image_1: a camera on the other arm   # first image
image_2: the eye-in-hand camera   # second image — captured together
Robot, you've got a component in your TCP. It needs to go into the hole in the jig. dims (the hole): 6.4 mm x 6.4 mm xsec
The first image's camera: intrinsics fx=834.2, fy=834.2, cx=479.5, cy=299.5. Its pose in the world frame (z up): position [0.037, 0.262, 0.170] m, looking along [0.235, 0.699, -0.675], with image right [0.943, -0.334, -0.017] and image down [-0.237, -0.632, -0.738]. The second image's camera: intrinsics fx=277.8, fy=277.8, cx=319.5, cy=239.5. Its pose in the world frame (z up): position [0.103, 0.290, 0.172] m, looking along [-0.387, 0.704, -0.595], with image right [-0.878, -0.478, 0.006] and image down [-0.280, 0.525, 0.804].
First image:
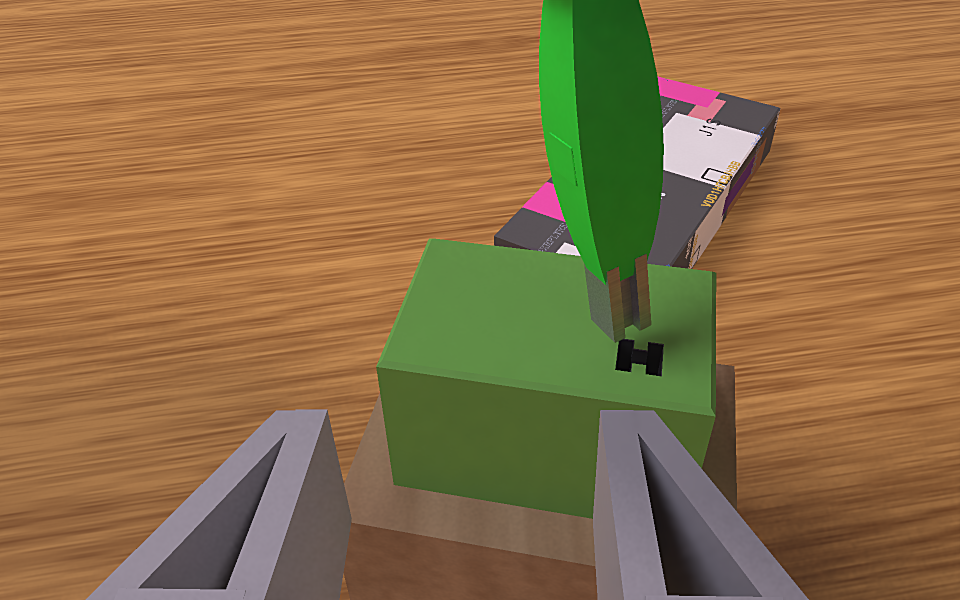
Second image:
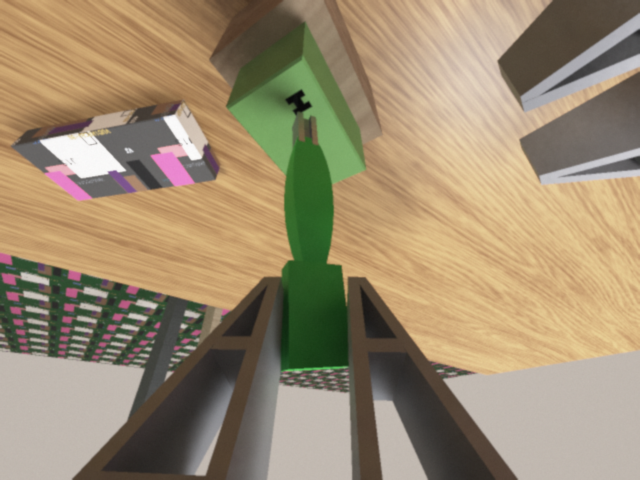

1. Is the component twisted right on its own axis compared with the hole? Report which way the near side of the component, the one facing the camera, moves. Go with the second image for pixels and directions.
No
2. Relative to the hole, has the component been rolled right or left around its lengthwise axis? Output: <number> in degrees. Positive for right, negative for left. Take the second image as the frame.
-38
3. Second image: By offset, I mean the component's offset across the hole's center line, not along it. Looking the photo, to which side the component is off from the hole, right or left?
Right
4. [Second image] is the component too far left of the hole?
no
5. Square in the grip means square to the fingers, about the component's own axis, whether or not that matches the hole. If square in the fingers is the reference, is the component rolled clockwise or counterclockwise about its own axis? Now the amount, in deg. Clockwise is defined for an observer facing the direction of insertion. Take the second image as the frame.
25° clockwise
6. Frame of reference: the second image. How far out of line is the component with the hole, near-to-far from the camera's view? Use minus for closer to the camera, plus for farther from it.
+2.6 mm
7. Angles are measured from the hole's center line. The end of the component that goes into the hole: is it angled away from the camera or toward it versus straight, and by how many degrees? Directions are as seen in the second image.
Toward the camera, 9°
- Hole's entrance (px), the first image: (639, 356)
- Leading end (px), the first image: (621, 323)
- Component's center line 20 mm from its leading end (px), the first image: (609, 204)
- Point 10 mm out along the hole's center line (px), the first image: (648, 306)
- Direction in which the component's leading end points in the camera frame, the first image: [0.18, 0.77, 0.61]
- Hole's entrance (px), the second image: (298, 103)
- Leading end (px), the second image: (303, 121)
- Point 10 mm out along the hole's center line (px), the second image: (297, 119)
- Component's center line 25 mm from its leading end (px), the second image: (307, 182)
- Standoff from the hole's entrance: 6.2 mm
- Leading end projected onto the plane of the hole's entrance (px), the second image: (304, 111)
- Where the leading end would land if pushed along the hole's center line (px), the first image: (616, 354)
